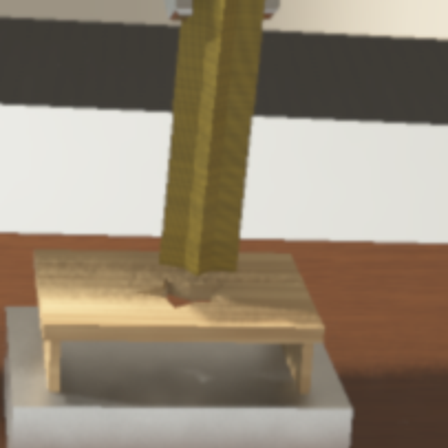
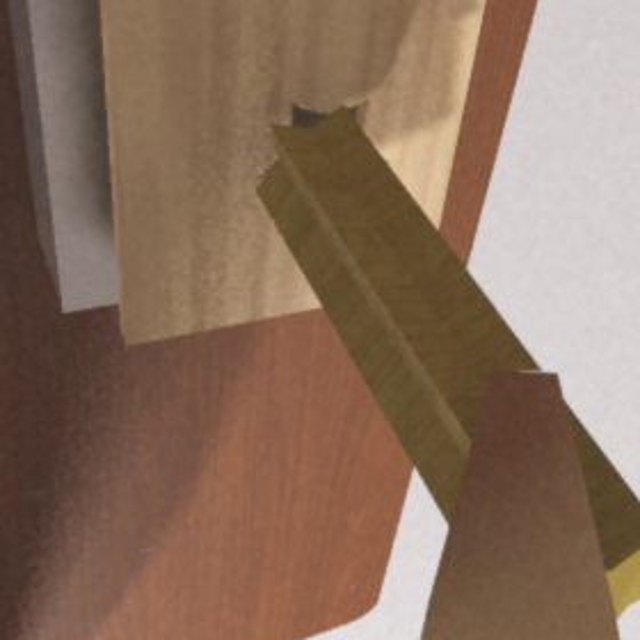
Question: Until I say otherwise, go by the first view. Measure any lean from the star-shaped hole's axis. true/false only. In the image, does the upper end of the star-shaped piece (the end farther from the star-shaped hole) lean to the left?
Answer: false
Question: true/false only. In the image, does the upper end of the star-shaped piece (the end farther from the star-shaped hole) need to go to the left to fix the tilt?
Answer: true
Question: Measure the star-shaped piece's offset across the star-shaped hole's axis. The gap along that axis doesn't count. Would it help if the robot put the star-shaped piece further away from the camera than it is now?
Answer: No
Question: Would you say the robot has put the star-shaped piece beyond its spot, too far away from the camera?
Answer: Yes
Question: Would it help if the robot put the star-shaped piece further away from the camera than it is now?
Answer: No
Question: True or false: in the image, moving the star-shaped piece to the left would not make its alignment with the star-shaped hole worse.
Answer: True
